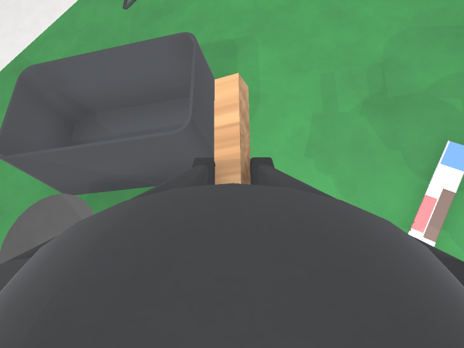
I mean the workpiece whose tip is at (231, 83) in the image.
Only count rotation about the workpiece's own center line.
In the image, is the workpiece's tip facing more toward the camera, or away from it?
Away

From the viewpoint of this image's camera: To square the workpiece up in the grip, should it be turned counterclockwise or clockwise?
Clockwise
